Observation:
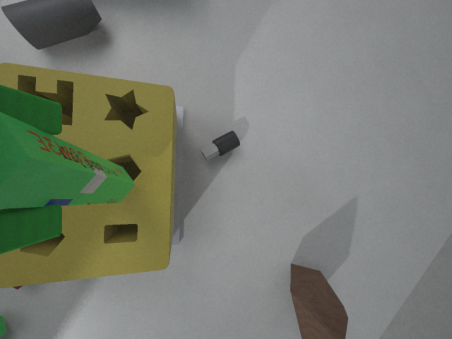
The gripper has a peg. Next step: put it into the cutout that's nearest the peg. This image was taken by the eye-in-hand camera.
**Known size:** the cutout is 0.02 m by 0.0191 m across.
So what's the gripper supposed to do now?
Tilt the peg's tail end 10° toward the bottom of the picture and 2° nearer to the camera, pivoting on its tip. Shift the peg 7.4 mm toward the top of the picture. Then guide it straight in.
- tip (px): (115, 184)
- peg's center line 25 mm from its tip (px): (87, 179)
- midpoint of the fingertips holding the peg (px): (52, 169)
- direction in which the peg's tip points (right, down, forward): [-0.19, 0.17, 0.97]
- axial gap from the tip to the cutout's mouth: 14.2 mm
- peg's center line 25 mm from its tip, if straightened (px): (91, 190)
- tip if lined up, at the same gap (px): (114, 171)
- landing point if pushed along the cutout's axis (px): (123, 182)
